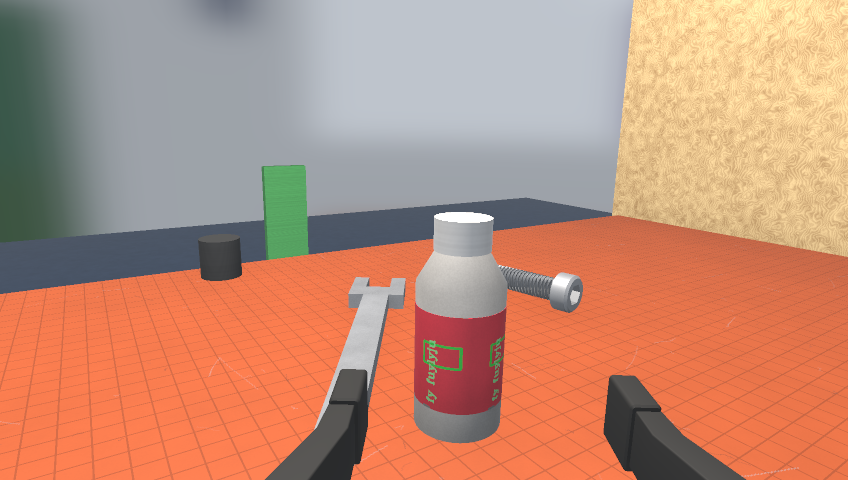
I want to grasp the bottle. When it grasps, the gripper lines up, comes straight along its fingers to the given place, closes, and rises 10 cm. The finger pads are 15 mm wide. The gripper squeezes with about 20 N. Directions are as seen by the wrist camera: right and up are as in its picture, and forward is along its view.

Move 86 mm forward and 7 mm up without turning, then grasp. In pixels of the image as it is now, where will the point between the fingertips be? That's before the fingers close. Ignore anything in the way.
(461, 325)

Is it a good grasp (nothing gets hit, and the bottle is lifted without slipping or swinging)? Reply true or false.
false

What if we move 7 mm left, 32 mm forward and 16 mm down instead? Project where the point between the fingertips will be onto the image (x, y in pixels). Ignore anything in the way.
(454, 420)

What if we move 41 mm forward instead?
(472, 365)
